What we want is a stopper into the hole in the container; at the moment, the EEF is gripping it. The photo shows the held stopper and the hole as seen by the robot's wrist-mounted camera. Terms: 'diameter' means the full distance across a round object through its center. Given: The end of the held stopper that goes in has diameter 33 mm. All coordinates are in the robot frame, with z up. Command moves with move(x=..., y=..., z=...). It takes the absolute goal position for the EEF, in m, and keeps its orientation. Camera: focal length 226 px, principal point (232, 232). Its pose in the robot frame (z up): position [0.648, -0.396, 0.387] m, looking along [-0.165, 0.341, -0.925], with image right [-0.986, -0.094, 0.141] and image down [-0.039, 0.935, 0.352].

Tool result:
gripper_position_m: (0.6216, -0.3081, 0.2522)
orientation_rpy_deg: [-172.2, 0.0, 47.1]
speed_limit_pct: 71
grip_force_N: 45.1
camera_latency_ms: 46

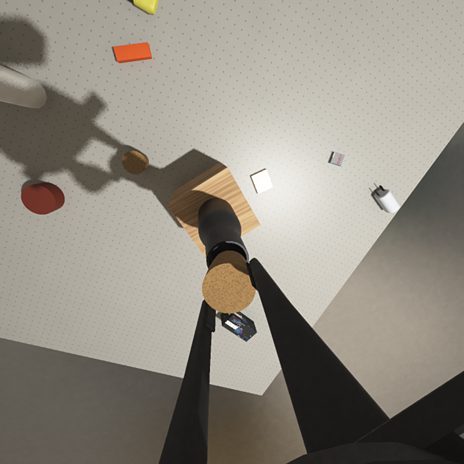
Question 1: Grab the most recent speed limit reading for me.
71%
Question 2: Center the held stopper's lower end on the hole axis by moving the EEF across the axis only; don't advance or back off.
move(x=0.6215, y=-0.3081, z=0.2522)
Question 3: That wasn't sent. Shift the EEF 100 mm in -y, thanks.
move(x=0.6216, y=-0.4081, z=0.2522)
